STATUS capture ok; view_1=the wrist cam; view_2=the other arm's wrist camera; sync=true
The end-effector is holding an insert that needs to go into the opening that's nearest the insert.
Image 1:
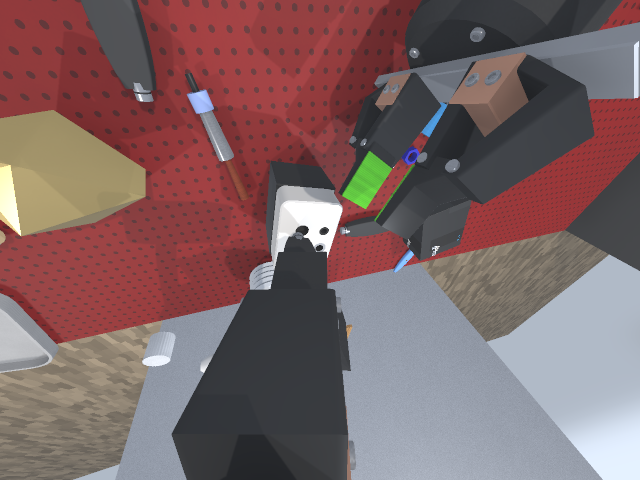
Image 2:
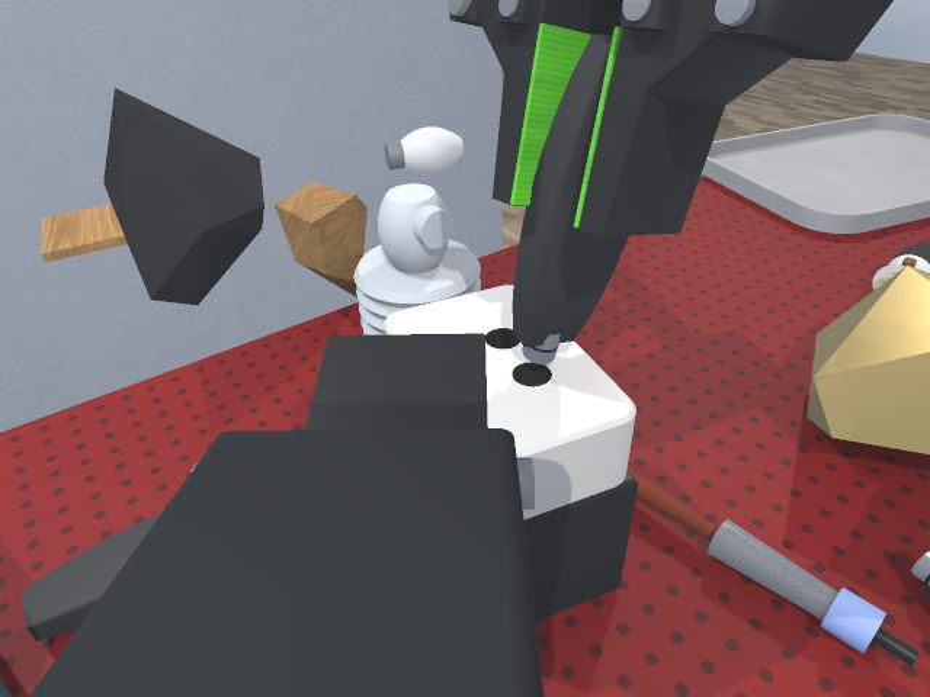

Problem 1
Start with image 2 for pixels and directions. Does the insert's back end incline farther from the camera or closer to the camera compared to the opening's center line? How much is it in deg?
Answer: Closer, 2 deg
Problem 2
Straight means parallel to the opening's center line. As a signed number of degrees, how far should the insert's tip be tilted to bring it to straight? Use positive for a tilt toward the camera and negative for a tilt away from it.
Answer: +2°
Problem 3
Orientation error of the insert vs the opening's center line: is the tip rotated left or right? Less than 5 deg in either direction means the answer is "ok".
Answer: Left
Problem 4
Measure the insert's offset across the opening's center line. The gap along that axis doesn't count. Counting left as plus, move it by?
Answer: 1 mm
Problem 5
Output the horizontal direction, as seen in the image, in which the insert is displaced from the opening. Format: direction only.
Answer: right
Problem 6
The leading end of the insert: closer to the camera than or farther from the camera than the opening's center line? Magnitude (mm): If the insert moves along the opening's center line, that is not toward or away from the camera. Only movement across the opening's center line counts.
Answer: Farther, 4 mm
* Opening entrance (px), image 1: (302, 230)
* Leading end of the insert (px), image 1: (297, 237)
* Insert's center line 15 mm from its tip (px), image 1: (298, 250)
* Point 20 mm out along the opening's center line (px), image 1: (309, 251)
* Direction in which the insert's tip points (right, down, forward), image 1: [-0.13, -0.53, 0.84]
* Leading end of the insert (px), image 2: (538, 353)
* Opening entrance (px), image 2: (531, 374)
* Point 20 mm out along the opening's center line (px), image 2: (534, 298)
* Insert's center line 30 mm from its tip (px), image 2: (573, 239)
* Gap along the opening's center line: 3 mm
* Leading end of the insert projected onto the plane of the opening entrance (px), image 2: (537, 363)
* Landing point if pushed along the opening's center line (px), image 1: (297, 234)
